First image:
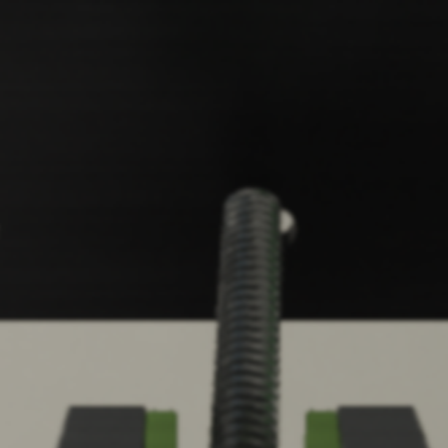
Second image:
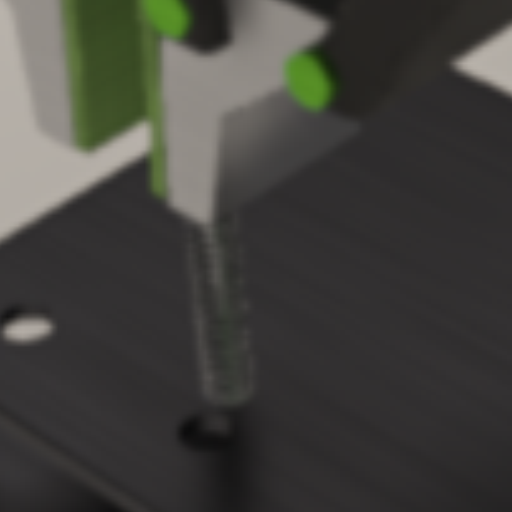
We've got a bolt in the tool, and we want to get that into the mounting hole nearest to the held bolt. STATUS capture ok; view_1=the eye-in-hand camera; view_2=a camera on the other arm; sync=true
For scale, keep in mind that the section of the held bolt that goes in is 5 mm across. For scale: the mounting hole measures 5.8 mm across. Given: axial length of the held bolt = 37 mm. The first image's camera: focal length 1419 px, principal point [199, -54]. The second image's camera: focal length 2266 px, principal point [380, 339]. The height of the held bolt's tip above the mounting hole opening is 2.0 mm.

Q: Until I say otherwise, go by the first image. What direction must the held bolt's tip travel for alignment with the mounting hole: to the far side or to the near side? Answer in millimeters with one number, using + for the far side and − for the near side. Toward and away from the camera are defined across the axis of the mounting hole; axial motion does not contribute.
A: 4.2

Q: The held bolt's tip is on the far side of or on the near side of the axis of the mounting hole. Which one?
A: near side

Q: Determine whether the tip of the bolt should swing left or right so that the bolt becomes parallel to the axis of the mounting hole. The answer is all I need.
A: left

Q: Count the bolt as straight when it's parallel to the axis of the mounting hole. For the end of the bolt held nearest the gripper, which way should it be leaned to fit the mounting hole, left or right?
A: right
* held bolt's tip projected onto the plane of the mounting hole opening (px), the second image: [228, 407]
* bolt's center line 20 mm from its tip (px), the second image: [211, 225]
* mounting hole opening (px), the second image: [206, 432]
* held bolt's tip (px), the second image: [228, 392]
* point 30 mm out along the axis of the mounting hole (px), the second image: [192, 183]
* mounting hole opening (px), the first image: [262, 231]
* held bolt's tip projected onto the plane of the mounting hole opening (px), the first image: [252, 194]

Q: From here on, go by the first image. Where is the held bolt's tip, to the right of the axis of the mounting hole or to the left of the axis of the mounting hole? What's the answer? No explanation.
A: left

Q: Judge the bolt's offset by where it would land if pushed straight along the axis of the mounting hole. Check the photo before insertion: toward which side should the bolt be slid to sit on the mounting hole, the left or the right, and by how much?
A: The right, 0.7 mm
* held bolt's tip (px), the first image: [253, 209]

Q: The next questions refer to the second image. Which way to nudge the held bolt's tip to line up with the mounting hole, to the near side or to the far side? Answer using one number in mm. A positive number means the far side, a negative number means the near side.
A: -3.5
